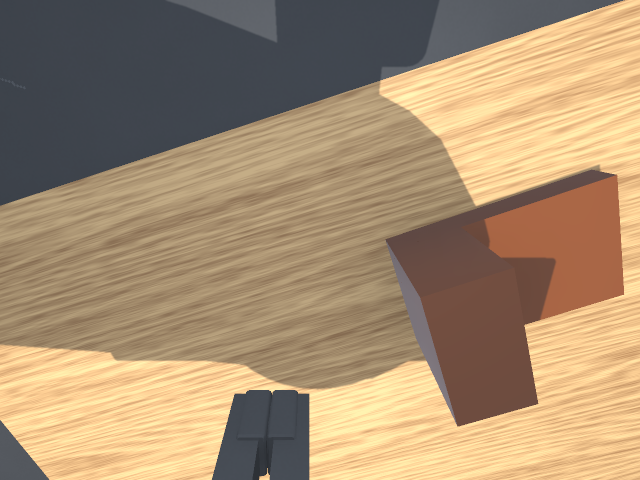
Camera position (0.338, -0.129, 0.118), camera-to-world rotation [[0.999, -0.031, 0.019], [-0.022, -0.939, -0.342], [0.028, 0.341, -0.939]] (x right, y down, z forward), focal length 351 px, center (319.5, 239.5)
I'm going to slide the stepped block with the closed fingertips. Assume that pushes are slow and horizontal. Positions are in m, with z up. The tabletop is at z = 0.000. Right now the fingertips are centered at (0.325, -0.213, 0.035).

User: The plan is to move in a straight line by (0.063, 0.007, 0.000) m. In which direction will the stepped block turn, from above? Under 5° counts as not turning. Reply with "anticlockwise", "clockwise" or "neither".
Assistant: anticlockwise

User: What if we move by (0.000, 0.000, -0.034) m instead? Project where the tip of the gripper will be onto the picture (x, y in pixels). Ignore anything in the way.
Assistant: (281, 340)
